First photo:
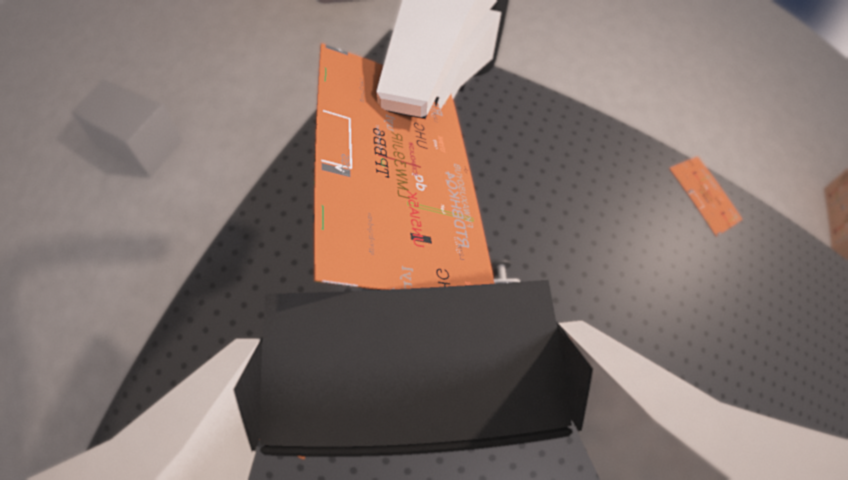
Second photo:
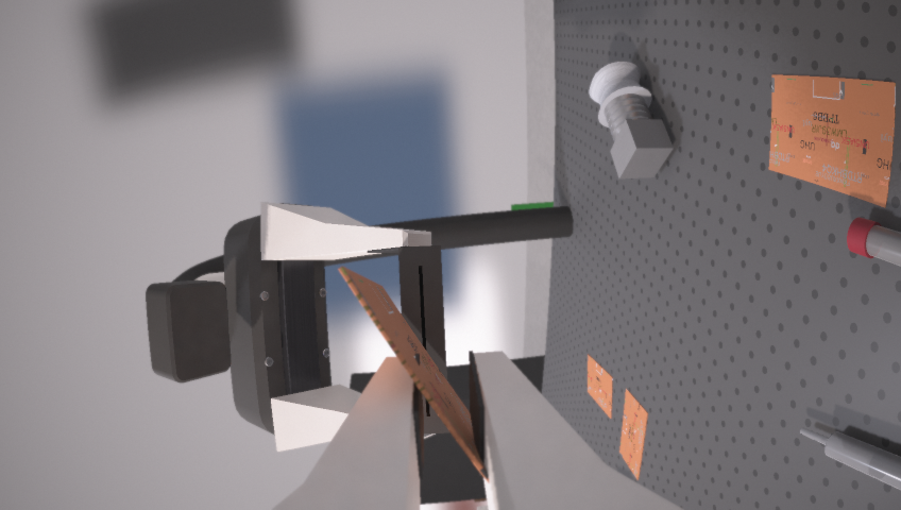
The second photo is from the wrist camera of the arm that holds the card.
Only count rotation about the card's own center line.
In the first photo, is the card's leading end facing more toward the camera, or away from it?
toward

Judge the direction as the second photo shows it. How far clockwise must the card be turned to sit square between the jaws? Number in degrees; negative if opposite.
31

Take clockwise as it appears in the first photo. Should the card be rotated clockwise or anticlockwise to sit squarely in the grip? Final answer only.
anticlockwise

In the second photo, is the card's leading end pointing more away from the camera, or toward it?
away

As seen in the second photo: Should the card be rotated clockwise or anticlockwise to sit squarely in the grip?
clockwise
